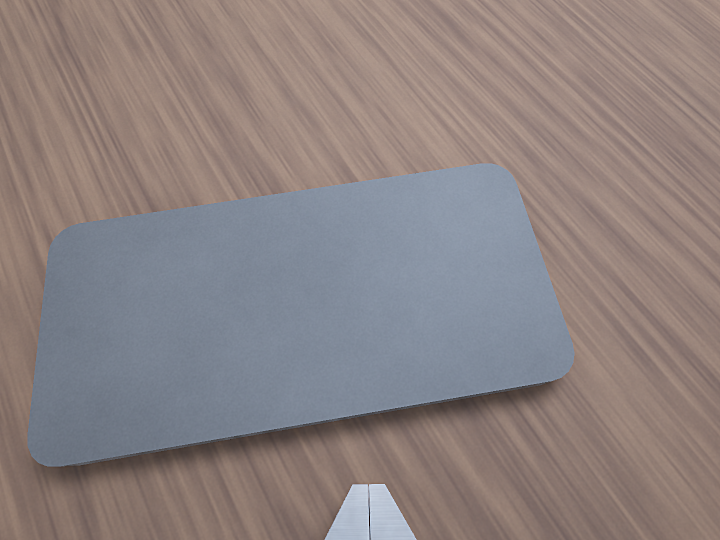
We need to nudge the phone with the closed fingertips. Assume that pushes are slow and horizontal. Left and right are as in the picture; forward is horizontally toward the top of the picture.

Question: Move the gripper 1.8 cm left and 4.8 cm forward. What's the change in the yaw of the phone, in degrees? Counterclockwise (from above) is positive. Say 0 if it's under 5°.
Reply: 0

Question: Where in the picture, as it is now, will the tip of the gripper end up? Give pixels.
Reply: (310, 327)
